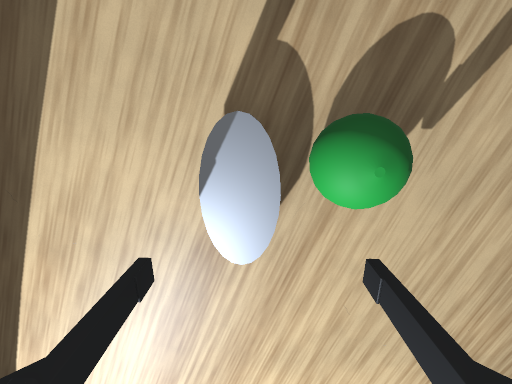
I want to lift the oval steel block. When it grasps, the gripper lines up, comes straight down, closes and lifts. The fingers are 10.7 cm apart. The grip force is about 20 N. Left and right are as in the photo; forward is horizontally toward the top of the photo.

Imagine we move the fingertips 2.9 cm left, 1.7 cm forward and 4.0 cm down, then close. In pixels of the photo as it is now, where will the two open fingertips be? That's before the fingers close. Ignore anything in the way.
[131, 210] and [296, 210]

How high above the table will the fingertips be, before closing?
1.9 cm

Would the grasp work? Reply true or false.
true

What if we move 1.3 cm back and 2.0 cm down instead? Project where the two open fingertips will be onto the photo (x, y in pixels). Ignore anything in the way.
[170, 267] and [347, 268]

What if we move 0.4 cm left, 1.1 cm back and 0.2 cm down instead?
[150, 284] and [352, 285]

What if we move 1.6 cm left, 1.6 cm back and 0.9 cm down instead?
[134, 283] and [323, 284]

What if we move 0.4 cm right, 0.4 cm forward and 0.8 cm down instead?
[166, 254] and [366, 254]
